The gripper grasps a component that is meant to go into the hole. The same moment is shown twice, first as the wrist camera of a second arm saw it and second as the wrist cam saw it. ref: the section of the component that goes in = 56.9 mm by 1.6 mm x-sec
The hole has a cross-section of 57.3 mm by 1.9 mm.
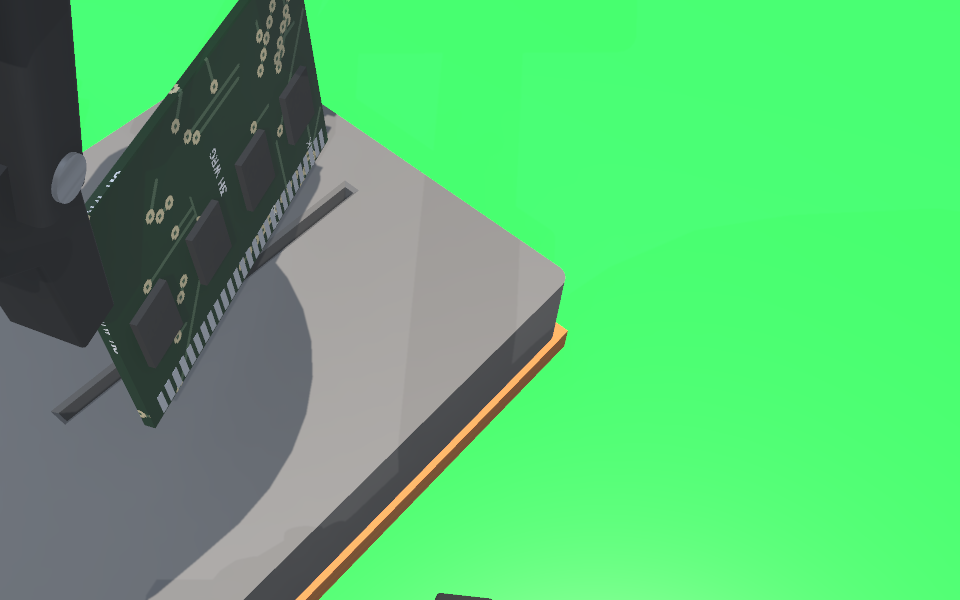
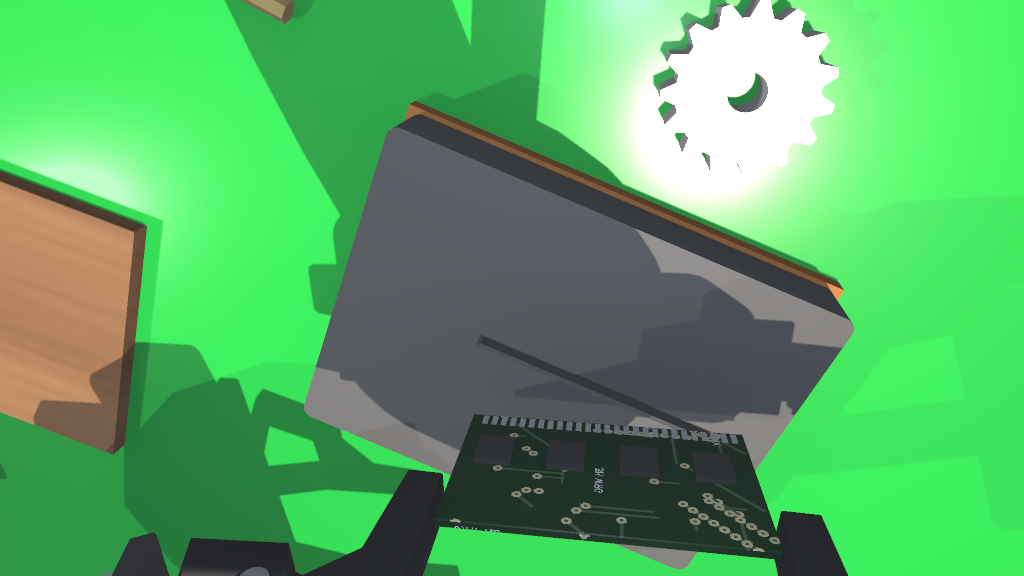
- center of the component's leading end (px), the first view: (246,268)
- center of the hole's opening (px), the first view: (217,291)
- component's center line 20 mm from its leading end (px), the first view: (218,172)
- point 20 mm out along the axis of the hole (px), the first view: (197,206)
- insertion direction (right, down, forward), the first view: [-0.06, 0.58, 0.81]
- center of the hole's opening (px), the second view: (600,391)
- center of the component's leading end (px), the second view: (604,427)
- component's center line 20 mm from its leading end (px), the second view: (604,480)
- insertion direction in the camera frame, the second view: [0.15, -0.40, 0.90]
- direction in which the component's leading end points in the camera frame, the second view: [0.13, -0.32, 0.94]
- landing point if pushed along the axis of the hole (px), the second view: (605,410)
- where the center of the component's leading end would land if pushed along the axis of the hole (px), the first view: (250,294)
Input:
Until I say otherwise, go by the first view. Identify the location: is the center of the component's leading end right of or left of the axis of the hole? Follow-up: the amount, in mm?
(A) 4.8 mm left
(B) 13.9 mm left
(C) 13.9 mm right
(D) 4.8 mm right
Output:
D
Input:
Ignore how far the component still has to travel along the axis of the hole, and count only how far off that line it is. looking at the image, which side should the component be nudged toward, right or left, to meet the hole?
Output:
left
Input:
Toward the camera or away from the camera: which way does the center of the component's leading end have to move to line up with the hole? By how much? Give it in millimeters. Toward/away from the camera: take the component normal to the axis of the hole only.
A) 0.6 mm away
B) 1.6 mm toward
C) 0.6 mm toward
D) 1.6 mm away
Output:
D
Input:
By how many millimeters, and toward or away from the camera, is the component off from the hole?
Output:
1.6 mm toward the camera.
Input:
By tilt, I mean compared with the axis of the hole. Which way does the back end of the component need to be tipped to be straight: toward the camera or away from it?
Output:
The back end needs to be tipped toward the camera.
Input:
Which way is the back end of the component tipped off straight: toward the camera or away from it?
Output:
The back end is tipped away from the camera.
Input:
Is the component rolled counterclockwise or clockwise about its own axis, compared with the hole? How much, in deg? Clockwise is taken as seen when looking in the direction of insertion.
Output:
21° counterclockwise
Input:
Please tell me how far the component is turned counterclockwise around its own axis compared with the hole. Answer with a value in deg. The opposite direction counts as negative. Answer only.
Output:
21
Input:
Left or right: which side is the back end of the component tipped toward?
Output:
Left
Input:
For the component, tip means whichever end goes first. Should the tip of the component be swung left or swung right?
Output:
It should be swung left.
